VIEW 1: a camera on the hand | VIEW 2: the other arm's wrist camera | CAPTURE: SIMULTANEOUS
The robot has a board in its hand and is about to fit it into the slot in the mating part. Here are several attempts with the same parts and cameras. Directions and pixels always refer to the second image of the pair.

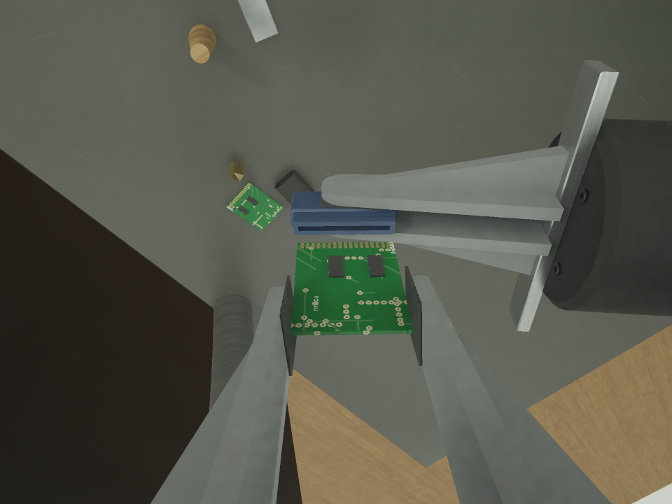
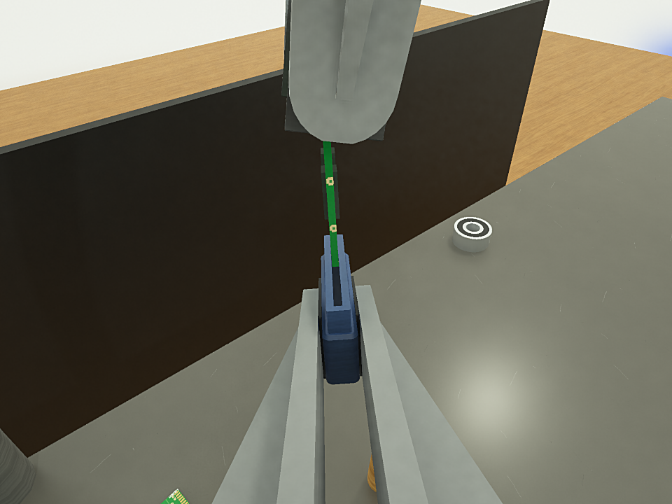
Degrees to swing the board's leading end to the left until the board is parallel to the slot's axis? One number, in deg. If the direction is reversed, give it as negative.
0
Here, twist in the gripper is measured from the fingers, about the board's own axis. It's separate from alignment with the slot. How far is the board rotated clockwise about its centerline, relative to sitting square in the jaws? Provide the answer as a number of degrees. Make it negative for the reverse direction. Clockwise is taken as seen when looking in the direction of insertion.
5
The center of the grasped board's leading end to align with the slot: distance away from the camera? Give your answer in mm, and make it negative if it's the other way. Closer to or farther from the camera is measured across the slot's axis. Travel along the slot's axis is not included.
-0.1
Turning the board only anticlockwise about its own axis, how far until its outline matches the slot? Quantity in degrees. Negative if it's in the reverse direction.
0
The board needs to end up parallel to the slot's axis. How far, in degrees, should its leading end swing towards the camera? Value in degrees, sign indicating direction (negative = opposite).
0
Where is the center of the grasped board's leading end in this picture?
(333, 232)
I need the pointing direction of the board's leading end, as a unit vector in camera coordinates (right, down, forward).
[0.06, 0.87, 0.49]
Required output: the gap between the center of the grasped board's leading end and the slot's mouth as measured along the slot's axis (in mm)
10.9 mm

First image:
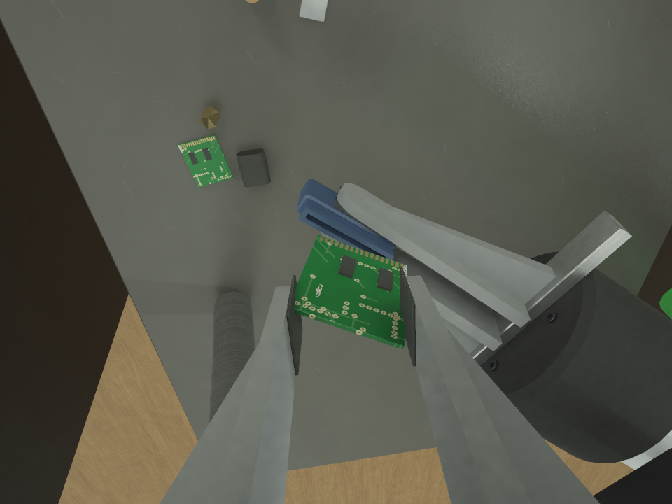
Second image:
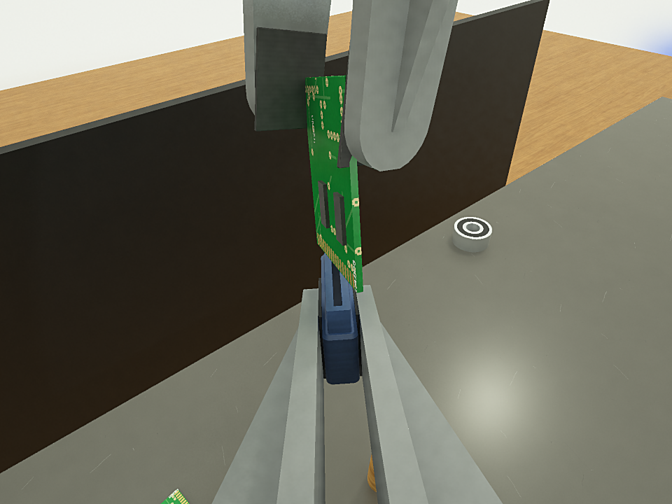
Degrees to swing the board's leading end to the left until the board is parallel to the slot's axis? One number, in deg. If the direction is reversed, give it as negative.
0
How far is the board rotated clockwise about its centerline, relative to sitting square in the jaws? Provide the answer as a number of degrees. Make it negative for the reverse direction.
22
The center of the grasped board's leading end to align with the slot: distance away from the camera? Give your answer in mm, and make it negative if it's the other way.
6.3
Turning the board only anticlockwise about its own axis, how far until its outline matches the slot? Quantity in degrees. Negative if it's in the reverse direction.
-15
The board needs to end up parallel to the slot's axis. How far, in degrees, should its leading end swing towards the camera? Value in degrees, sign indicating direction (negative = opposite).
-8
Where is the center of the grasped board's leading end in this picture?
(337, 264)
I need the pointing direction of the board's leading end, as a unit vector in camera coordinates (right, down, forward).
[0.07, 0.93, 0.37]
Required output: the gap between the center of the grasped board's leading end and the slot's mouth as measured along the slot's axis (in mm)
4.6 mm

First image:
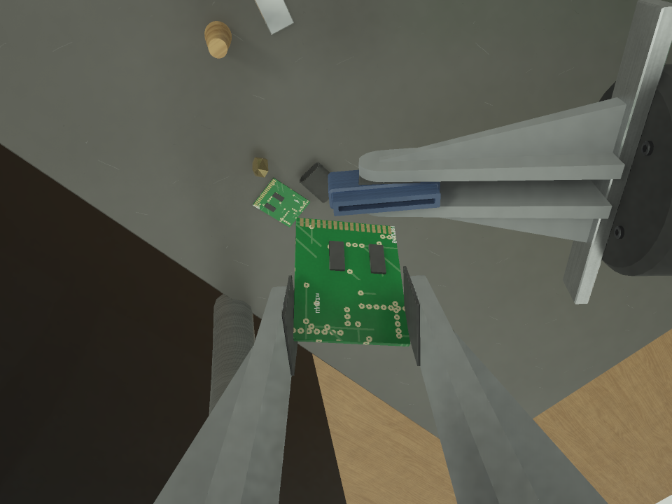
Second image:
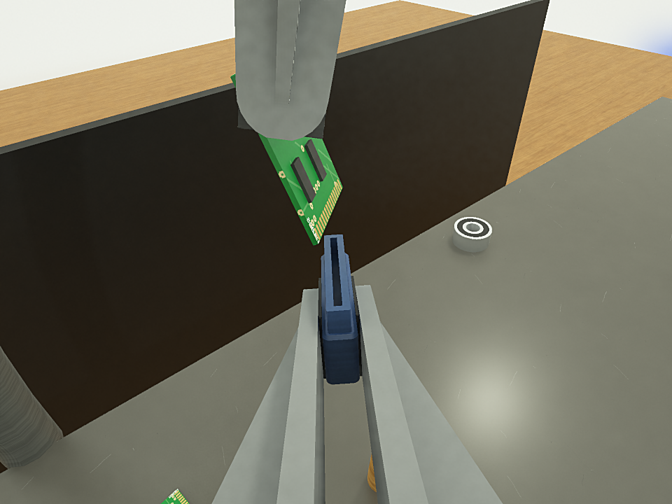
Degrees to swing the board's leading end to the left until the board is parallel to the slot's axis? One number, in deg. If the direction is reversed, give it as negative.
19
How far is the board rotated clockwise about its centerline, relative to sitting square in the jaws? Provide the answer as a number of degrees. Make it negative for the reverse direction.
14
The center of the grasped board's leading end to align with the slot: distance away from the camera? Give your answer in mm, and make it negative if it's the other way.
-15.9
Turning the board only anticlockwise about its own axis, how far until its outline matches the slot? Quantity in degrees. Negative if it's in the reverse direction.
14
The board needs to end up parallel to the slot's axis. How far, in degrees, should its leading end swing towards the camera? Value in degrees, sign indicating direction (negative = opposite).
-1
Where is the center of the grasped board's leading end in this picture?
(329, 213)
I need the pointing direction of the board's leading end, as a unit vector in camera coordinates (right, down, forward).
[0.38, 0.81, 0.45]
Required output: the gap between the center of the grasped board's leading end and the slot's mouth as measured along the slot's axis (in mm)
9.4 mm

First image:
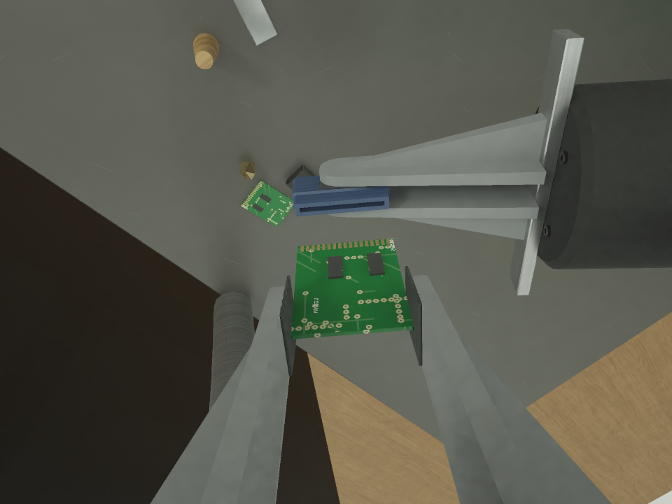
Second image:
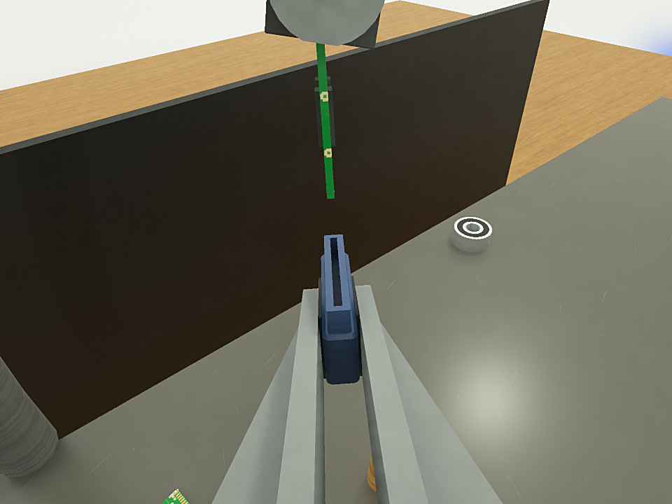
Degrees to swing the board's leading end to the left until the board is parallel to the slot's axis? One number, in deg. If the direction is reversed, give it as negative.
0
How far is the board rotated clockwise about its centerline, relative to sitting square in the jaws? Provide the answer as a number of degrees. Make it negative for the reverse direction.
0
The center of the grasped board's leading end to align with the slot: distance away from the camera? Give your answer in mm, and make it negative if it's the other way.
0.0
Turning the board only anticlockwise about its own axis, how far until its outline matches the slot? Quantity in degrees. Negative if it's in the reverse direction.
0
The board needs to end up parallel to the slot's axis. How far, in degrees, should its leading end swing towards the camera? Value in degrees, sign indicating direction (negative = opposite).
0
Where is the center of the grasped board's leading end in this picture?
(328, 171)
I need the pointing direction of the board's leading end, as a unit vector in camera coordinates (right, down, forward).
[0.06, 0.87, 0.49]
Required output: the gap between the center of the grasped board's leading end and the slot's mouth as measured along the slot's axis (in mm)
28.4 mm

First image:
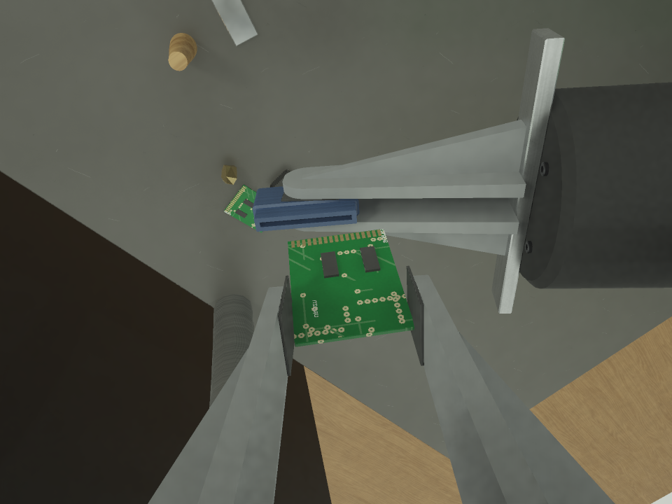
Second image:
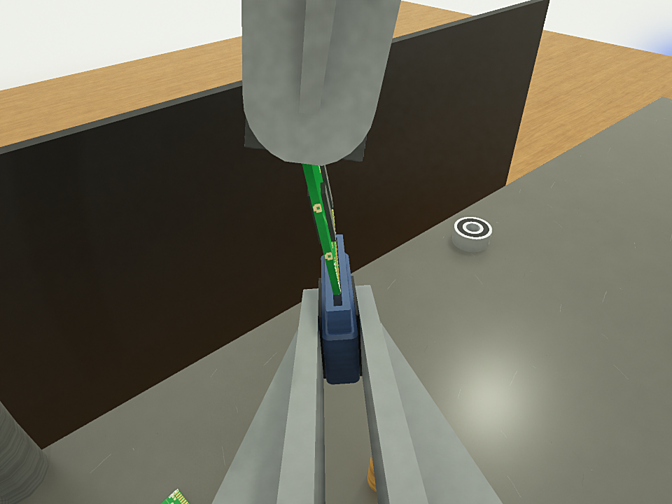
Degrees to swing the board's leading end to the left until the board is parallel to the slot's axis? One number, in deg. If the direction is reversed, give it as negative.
7
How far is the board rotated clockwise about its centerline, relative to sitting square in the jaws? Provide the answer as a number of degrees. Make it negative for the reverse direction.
0
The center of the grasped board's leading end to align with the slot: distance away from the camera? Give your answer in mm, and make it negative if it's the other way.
11.6
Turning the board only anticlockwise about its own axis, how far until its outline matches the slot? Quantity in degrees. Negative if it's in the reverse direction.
0
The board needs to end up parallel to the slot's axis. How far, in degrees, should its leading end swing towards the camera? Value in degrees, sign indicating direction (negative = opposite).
5
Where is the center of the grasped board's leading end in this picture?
(333, 248)
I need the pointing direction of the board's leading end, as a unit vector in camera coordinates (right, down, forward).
[0.18, 0.81, 0.56]
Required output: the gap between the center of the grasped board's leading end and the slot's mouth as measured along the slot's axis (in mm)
12.6 mm

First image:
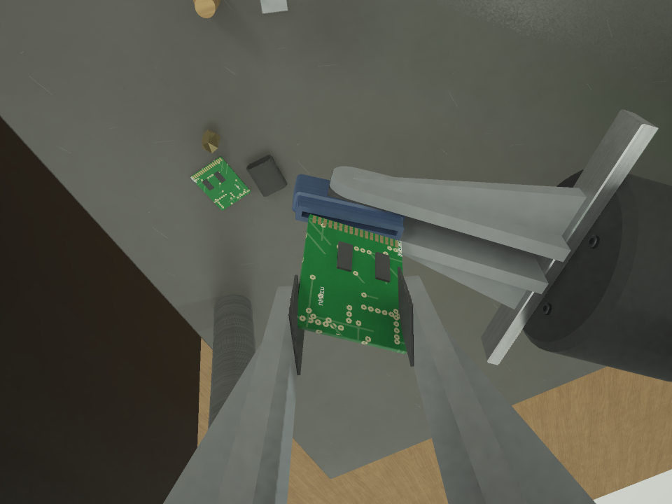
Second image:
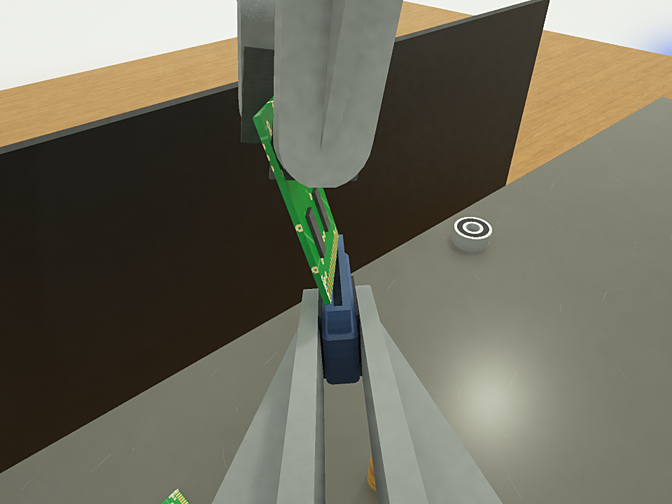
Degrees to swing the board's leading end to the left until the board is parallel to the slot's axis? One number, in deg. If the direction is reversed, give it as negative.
14
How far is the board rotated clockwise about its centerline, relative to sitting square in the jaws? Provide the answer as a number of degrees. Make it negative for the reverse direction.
24
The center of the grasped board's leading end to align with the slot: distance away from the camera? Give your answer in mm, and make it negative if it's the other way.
2.2
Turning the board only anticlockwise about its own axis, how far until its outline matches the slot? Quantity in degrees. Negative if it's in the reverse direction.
5
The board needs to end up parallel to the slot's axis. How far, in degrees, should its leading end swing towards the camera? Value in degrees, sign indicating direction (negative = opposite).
-2
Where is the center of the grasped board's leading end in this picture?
(332, 266)
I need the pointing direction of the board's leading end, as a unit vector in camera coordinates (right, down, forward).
[0.29, 0.84, 0.45]
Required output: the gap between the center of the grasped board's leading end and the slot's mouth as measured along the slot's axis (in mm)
1.7 mm
